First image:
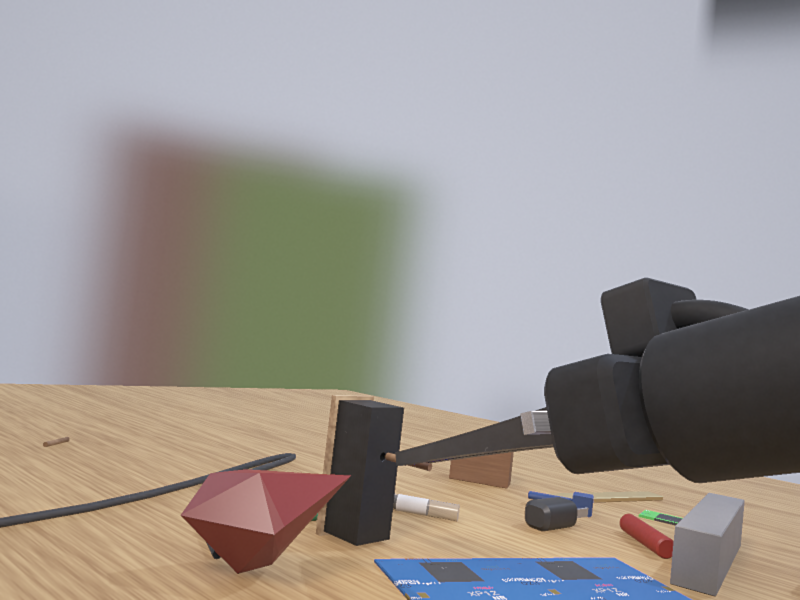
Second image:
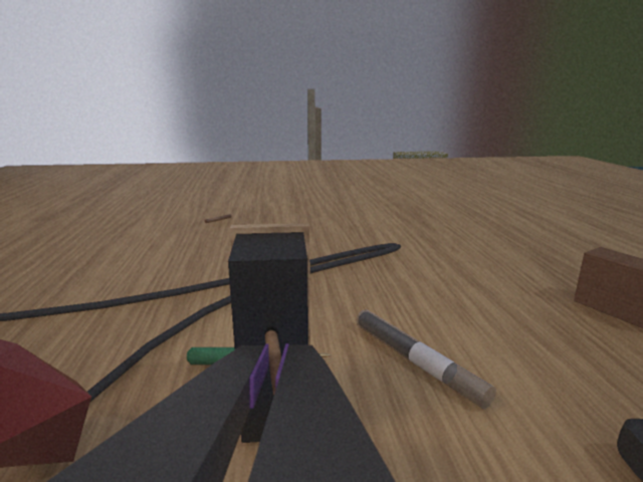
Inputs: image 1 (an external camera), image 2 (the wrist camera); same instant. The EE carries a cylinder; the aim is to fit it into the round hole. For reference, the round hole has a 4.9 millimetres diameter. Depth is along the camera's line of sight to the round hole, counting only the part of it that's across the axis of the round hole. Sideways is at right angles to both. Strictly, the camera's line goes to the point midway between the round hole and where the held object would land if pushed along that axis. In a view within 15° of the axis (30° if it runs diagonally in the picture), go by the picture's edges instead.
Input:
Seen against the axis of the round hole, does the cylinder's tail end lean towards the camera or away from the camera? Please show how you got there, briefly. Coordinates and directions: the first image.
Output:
If it were straight, the cylinder would be seen about 47° from end-on
It's seen about 54° from end-on
Its tail end leans 54 - 47 = 7° away from the camera, so its leading end points towards the camera
=> Away
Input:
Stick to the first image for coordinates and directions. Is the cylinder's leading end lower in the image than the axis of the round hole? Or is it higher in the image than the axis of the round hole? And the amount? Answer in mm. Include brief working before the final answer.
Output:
Leading end at [387, 456], round hole at [383, 456]
Gap along the axis ≈ 3.6 mm
Pushed straight in, it lands at [383, 455]
Its miss has a component of 1.6 px up in the image
Scale that way ≈ 1.76 px/mm
Offset = 1.6 / 1.76 = 0.9 mm
=> Higher, 0.9 mm
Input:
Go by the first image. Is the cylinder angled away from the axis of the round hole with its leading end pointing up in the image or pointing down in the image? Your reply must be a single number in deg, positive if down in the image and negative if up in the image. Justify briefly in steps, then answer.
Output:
Leading end at [387, 456]
20 mm back along its center line: [415, 463]
If it were straight, that would be at [413, 463]
The difference has a component of 1.0 px up in the image
At about 1.83 px/mm, that's 1.0 / 1.83 = 0.5 mm
Its tail end leans asin(0.5 / 20) = 1° that way, so its leading end points down in the image
=> 1
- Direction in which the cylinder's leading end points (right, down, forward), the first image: [-0.78, -0.06, 0.62]
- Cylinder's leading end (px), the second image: [271, 336]
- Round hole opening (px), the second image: [271, 333]
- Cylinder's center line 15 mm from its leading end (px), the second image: [275, 361]
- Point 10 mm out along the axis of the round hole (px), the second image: [270, 348]
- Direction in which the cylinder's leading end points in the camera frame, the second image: [-0.20, -0.32, 0.92]
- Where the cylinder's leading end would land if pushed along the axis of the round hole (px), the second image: [271, 330]
